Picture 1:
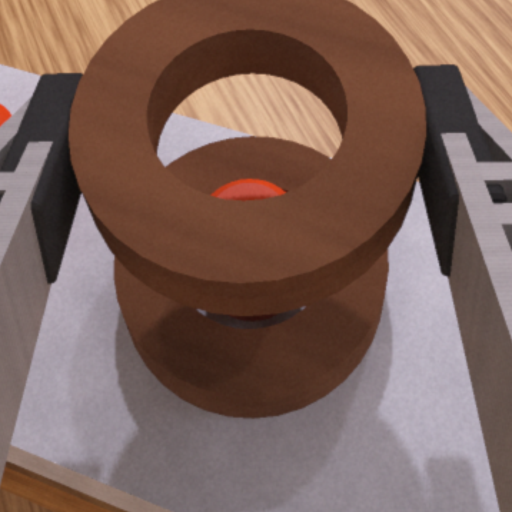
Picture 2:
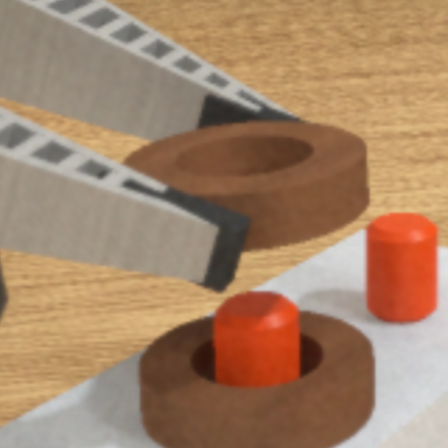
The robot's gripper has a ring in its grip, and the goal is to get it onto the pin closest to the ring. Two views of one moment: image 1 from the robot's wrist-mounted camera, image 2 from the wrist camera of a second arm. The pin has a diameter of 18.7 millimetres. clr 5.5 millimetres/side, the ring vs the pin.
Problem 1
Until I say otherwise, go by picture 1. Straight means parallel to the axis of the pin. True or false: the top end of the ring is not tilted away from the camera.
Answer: True
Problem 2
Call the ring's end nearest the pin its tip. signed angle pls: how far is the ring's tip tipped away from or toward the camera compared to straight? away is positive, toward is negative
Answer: +2.9°
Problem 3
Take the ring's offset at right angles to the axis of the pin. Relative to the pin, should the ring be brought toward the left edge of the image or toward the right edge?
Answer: It should be brought toward the left edge.
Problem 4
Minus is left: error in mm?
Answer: 1.3 mm
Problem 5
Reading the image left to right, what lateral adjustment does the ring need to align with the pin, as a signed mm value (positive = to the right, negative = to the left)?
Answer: -1.3 mm
